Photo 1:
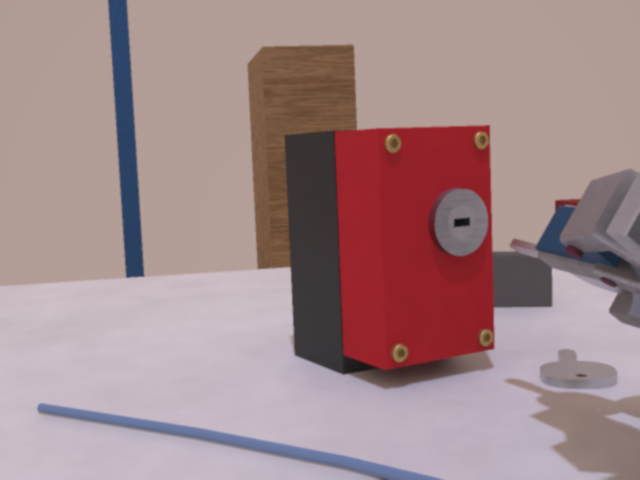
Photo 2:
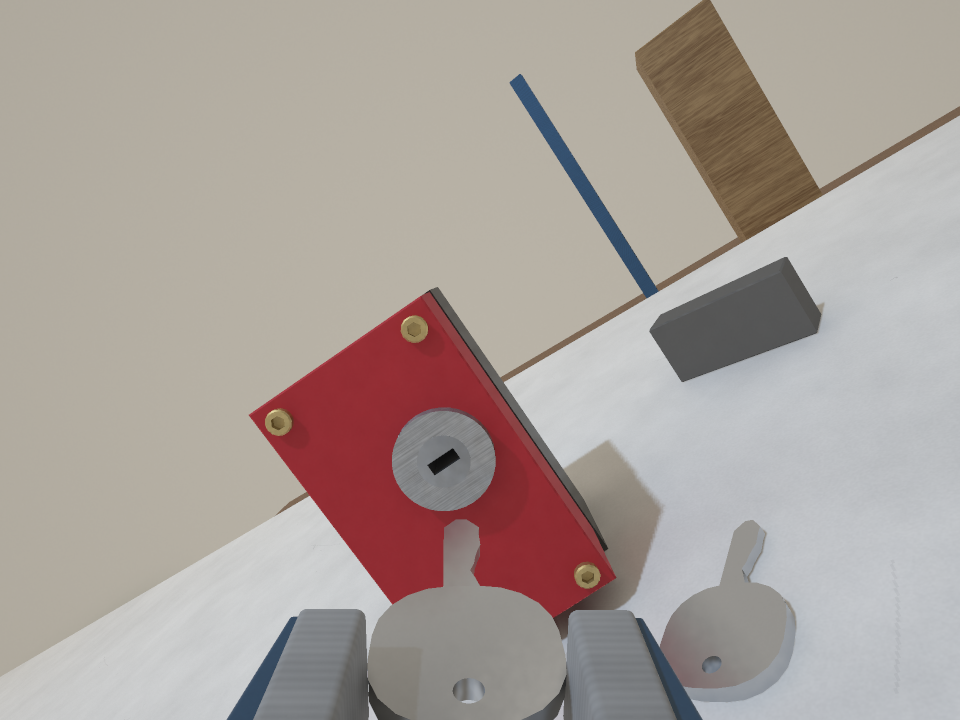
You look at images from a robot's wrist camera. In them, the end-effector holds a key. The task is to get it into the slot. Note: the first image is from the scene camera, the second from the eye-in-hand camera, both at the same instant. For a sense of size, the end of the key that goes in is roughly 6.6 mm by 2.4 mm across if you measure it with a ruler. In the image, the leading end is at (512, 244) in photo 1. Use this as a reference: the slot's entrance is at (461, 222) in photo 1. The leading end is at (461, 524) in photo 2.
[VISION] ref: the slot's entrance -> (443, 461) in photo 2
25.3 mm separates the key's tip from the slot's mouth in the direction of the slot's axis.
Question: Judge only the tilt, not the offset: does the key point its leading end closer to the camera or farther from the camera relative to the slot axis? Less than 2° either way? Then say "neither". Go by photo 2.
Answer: closer

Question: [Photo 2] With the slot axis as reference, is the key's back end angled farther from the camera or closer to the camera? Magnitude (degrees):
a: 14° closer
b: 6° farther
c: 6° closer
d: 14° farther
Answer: b

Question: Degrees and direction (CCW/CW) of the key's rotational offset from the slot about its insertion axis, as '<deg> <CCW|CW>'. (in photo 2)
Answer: 35 CW

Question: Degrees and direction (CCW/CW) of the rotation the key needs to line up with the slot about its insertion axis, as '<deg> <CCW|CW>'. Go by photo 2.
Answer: 35 CCW

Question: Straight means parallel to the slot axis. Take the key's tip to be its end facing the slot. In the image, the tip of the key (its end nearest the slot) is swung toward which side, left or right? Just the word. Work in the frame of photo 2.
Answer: left

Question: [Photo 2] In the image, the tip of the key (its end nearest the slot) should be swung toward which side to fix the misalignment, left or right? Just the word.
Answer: right

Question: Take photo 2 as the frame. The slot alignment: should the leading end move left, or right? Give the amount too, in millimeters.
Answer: 5 mm left

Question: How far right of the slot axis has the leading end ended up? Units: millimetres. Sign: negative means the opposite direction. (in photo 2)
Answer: 5

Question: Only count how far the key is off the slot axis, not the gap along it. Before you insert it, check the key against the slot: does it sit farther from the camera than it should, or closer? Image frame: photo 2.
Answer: Farther

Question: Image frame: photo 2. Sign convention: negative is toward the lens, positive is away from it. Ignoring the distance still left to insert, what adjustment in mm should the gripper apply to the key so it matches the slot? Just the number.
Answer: -4

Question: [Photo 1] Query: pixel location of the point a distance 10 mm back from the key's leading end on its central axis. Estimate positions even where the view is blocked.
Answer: (532, 250)

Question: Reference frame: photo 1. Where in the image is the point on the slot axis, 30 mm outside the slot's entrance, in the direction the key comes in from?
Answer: (519, 226)

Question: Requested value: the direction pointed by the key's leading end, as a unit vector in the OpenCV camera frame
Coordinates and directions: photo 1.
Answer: [-0.46, -0.18, 0.87]

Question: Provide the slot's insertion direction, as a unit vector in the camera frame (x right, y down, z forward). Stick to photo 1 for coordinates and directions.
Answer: [-0.49, -0.07, 0.87]

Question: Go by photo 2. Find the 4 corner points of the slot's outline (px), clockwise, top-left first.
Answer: (427, 465), (452, 447), (460, 458), (434, 475)

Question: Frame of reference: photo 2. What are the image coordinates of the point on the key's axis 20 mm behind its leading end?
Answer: (463, 589)

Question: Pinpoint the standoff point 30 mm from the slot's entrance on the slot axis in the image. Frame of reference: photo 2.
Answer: (436, 512)

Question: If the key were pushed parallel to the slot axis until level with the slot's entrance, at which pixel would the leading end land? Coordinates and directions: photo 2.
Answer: (462, 480)

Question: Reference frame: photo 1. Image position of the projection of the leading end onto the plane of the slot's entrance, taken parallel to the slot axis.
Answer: (464, 239)
